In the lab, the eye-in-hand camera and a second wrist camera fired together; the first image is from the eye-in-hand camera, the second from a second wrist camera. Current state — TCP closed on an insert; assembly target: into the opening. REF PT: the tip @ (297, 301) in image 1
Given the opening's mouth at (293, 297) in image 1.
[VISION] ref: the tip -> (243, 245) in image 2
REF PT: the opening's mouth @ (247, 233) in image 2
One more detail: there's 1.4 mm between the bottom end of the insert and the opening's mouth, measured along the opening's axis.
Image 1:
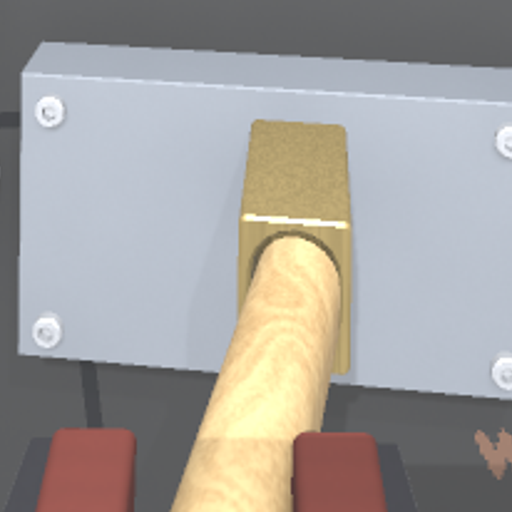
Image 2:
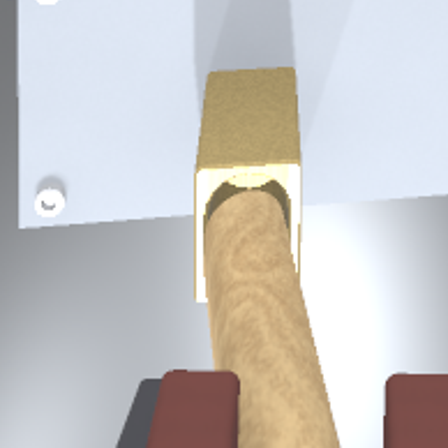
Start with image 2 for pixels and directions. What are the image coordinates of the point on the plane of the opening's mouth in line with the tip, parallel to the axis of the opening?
(244, 237)
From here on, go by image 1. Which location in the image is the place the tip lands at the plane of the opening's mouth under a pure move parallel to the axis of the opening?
(297, 293)
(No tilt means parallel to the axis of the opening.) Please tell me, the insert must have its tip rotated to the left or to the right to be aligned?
To the left.
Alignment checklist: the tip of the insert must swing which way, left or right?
left
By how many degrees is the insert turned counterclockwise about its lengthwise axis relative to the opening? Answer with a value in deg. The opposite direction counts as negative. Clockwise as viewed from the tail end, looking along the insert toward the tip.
-1
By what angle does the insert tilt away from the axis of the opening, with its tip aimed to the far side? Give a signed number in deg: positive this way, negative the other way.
+2
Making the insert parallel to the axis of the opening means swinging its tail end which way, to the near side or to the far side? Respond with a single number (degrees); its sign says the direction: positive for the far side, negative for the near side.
+2
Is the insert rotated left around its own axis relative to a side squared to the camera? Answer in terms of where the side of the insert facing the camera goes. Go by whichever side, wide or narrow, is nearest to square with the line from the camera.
Yes
